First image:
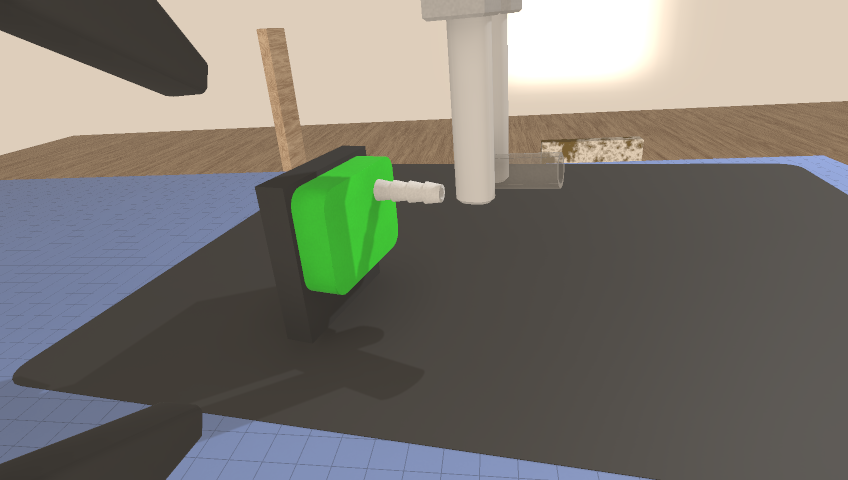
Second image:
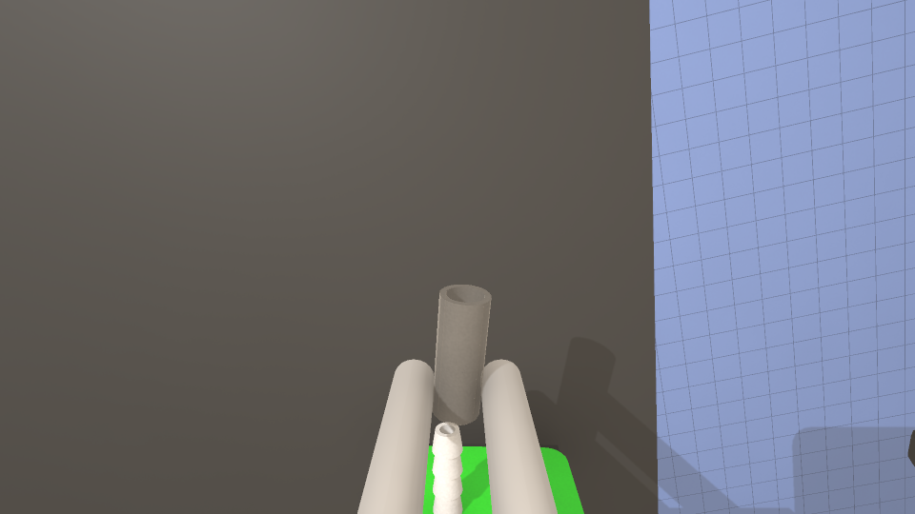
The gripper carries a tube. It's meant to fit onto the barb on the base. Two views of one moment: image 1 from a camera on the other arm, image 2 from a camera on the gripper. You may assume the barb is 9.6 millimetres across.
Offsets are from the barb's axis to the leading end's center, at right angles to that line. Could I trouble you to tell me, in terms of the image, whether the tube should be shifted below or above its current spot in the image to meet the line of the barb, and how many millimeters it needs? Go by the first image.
Below, 9.3 mm
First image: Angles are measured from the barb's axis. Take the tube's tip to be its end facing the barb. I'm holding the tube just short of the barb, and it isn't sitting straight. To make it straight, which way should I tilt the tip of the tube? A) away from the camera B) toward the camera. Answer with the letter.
B
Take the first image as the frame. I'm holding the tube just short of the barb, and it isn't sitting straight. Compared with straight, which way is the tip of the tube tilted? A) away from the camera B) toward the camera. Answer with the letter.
A
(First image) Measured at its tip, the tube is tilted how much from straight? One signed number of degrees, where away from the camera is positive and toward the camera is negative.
+5°
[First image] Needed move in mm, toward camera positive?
-6.0 mm
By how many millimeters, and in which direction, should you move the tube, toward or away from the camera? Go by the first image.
6.0 mm away from the camera
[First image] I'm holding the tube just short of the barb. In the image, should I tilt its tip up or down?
Up
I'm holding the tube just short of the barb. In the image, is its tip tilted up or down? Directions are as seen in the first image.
Down
